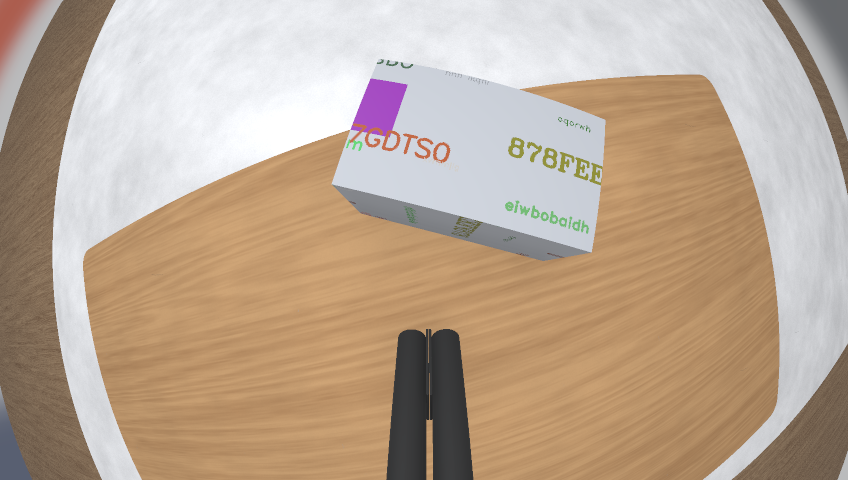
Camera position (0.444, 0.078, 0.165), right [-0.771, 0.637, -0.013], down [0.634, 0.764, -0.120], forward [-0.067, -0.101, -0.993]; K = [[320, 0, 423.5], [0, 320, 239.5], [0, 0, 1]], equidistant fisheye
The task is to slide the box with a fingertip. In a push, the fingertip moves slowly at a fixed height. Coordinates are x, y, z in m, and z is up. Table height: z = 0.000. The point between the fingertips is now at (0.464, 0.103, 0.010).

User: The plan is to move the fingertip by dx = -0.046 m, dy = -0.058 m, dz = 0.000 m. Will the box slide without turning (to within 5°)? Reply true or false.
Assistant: false

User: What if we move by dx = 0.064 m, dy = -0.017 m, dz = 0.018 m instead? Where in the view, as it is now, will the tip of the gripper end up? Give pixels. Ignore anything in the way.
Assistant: (300, 401)

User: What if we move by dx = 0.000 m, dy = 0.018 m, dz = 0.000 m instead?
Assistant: (452, 370)
